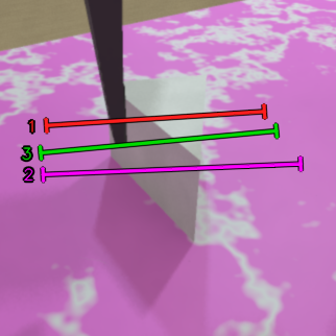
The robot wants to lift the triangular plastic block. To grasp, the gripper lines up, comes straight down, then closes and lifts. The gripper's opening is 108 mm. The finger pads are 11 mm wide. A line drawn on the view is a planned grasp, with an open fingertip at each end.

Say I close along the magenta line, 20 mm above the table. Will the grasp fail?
No
